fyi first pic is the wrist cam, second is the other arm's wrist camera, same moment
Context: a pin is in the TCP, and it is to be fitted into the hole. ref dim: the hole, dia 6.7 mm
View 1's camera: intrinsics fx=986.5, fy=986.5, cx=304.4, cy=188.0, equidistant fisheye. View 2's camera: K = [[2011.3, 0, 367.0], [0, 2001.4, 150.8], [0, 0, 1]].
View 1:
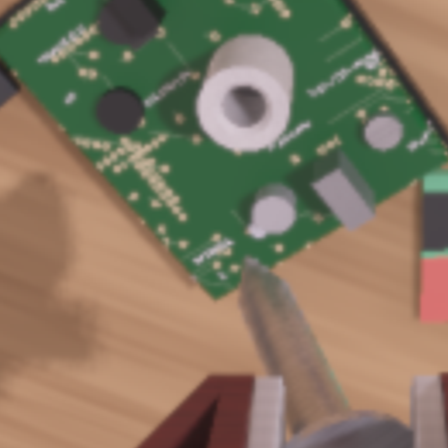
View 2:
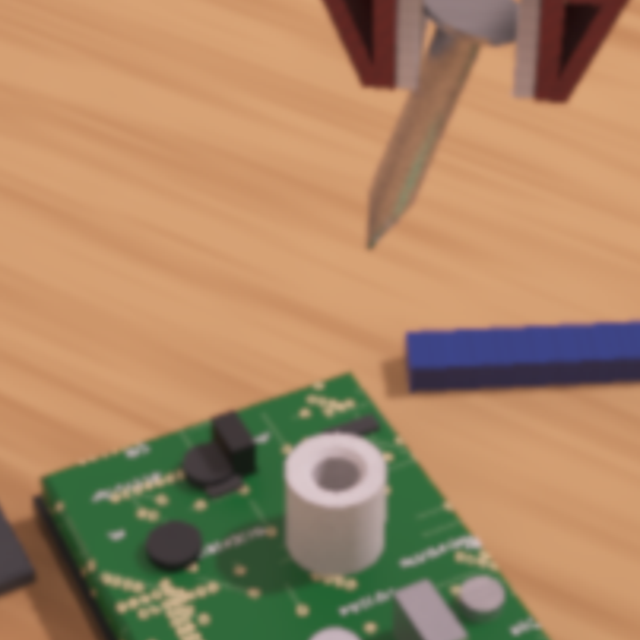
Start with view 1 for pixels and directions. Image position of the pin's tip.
(247, 259)

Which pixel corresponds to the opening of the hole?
(243, 109)

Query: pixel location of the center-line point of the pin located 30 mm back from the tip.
(322, 425)

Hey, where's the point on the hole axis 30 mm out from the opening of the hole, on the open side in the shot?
(221, 209)

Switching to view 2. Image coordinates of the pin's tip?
(368, 248)

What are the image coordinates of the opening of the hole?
(335, 469)

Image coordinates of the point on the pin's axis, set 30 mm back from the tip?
(451, 56)

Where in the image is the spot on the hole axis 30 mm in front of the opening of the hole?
(337, 301)

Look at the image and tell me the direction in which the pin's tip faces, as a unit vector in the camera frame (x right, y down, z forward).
[-0.31, 0.76, 0.57]

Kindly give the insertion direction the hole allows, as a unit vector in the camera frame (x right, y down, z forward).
[-0.02, 0.80, 0.60]

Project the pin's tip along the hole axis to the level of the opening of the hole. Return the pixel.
(363, 477)

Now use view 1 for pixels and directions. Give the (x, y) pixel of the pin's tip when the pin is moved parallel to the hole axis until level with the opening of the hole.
(269, 114)

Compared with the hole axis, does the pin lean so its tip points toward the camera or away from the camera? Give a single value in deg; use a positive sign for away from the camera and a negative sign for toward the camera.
6

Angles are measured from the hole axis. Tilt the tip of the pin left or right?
Right

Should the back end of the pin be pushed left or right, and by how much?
Left, 16°
